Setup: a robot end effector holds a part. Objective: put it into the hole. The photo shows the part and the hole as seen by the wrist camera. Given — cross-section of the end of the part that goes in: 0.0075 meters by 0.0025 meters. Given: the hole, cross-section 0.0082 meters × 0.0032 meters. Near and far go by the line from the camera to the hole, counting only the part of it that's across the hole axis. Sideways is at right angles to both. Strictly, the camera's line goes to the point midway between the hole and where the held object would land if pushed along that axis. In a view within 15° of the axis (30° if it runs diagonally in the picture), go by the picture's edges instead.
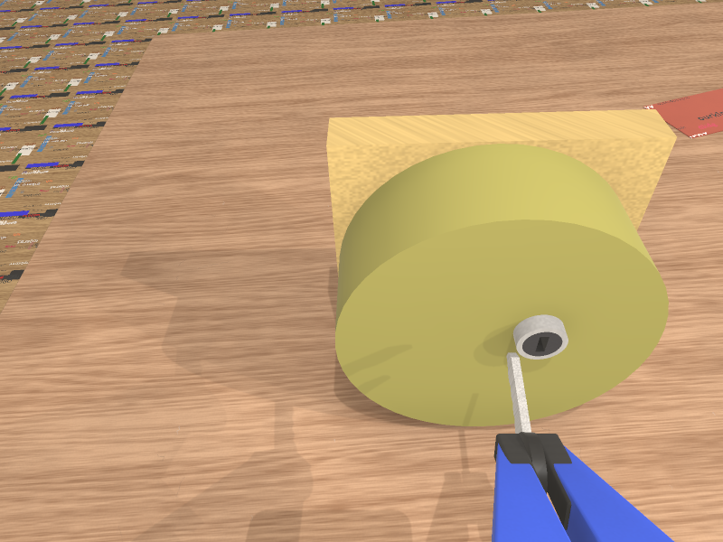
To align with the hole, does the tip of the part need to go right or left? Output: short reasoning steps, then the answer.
Tip at x=511, y=354, hole at x=542, y=344
Gap along the axis ≈ 11.9 mm
Pushed straight in, it lands at x=504, y=325
Its miss has a component of 31.7 px left
Scale that way ≈ 3.05 px/mm
Offset = 31.7 / 3.05 = 10.4 mm
Final answer: Right

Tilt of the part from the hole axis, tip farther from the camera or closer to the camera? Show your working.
If it were straight, the part would be seen about 55° from end-on
It's seen about 62° from end-on
Its rear end leans 62 - 55 = 7° farther from the camera, so its tip points closer to the camera
Final answer: Closer

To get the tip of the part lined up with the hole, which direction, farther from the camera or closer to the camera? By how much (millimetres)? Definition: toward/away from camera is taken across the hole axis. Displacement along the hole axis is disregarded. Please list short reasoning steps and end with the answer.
Tip at x=511, y=354, hole at x=542, y=344
Gap along the axis ≈ 11.9 mm
Pushed straight in, it lands at x=504, y=325
Its miss has a component of 26.3 px closer to the camera
Scale that way ≈ 1.8 px/mm
Offset = 26.3 / 1.8 = 14.6 mm
Final answer: Farther, 14.6 mm

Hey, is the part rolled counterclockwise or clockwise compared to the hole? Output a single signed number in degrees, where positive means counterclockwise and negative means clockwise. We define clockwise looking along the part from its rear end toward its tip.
-2

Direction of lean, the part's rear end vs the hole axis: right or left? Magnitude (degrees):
Left, 4°

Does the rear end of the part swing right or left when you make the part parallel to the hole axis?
Right
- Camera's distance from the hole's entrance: 19.8 cm
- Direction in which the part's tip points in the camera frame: [0.03, -0.80, 0.60]
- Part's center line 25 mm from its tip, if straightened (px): x=527, y=425
